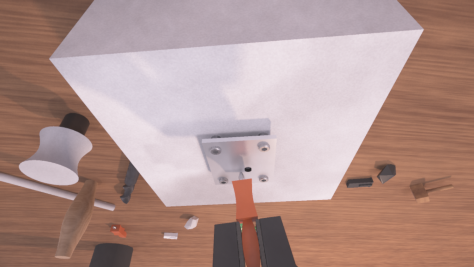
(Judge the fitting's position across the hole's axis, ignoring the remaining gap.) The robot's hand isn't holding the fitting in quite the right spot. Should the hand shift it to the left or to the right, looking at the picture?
It should shift it to the right.
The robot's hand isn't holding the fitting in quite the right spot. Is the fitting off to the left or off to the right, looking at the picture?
It's off to the left.
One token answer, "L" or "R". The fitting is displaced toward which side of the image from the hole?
L
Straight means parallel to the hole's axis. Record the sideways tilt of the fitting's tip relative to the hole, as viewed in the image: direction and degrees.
Left, 5.7°
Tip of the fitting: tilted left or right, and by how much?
Left by 5.7°
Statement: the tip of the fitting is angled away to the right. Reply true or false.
false
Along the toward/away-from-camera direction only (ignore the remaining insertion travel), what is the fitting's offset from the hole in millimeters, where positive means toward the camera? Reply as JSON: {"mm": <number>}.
{"mm": -1.6}
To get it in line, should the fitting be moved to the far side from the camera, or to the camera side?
To the camera side, 1.6 mm.
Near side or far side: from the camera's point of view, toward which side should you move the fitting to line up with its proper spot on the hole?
Near side
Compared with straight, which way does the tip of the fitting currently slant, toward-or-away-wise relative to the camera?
Toward the camera
